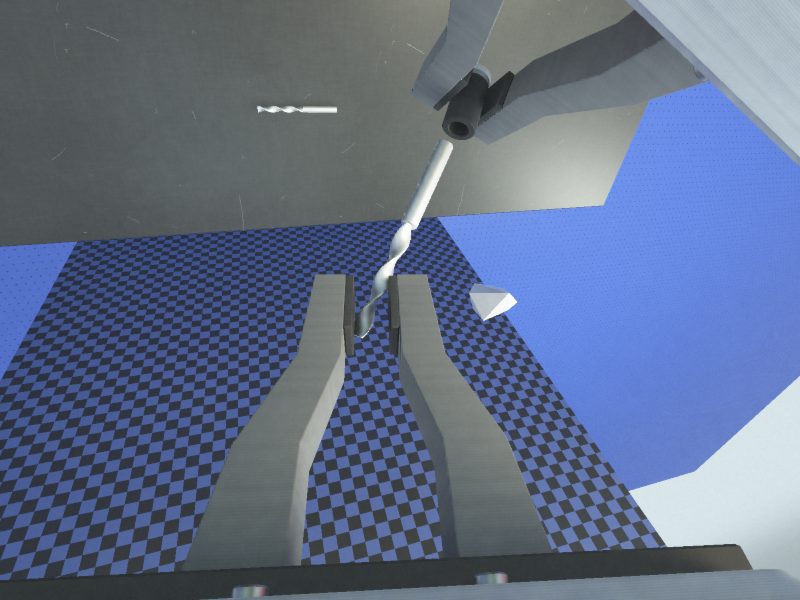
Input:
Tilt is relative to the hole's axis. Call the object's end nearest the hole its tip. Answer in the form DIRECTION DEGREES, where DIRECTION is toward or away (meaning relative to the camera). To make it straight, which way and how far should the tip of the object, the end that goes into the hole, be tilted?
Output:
away 4
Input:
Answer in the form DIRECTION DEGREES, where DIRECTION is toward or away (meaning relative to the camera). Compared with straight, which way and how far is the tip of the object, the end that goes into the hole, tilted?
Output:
toward 4
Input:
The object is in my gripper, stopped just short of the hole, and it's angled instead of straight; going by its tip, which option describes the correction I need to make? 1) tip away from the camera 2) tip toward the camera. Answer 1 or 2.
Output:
1
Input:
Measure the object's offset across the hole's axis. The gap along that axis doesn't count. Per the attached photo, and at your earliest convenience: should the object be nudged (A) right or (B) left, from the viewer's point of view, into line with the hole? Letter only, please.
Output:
A
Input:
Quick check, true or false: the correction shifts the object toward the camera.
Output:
False
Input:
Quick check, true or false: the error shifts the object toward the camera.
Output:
True
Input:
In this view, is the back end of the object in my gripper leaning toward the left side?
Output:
Yes
